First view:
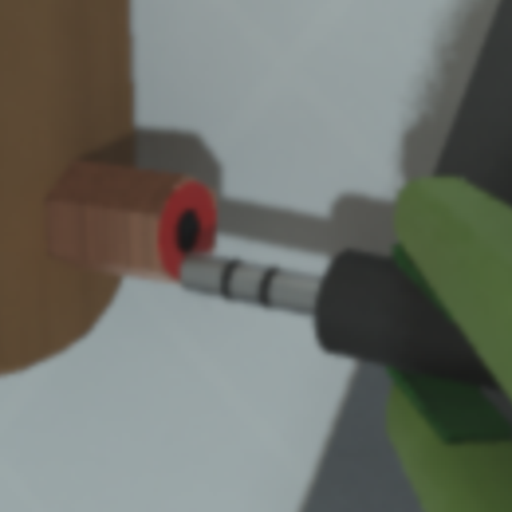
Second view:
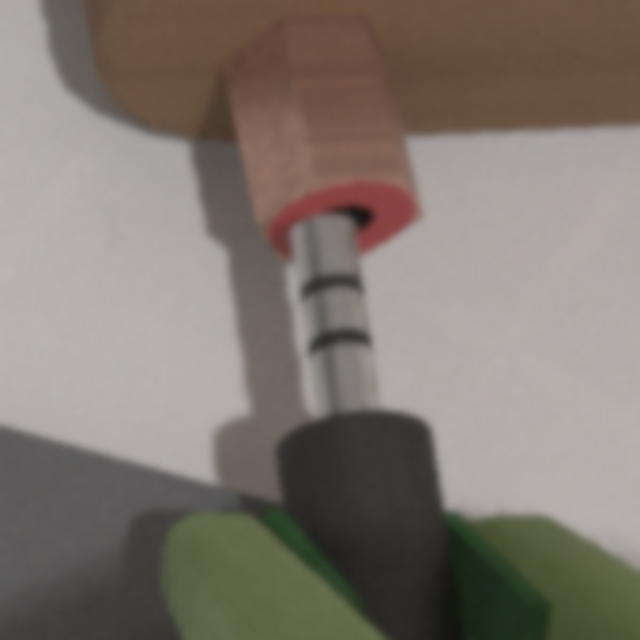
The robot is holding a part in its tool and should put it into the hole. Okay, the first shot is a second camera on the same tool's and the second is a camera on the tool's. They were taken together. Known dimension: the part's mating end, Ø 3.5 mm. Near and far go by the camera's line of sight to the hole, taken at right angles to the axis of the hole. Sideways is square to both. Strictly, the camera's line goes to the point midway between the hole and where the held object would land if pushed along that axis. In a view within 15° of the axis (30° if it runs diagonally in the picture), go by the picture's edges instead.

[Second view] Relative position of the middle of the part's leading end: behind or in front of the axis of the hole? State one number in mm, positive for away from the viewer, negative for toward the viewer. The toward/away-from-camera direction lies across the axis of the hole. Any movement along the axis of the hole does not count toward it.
-3.7
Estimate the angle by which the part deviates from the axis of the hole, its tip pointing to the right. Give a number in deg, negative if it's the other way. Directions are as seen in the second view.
+4
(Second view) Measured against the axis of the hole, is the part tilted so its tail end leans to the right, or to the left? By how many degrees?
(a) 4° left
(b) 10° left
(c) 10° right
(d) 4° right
a
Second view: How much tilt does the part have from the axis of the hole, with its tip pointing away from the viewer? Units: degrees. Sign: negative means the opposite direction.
-1
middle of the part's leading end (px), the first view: (186, 270)
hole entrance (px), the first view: (187, 231)
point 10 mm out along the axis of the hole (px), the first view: (291, 246)
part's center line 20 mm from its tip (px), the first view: (411, 316)
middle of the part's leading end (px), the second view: (321, 222)
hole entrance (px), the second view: (341, 221)
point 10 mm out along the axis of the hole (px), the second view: (375, 370)
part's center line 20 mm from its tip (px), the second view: (367, 542)
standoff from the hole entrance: 1.9 mm
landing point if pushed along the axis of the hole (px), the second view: (315, 195)
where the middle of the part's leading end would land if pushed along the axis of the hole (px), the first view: (167, 267)
